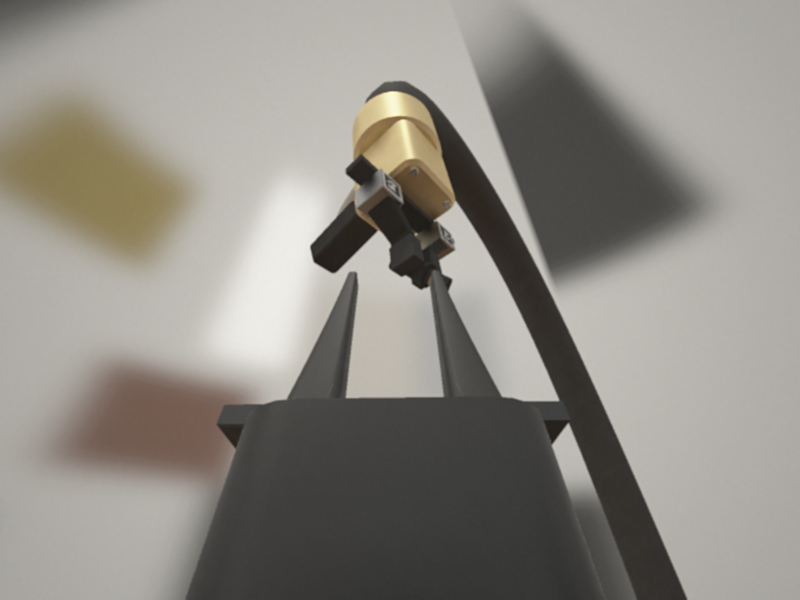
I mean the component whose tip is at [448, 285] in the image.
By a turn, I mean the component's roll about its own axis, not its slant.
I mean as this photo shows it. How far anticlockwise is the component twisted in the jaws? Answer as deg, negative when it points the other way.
13
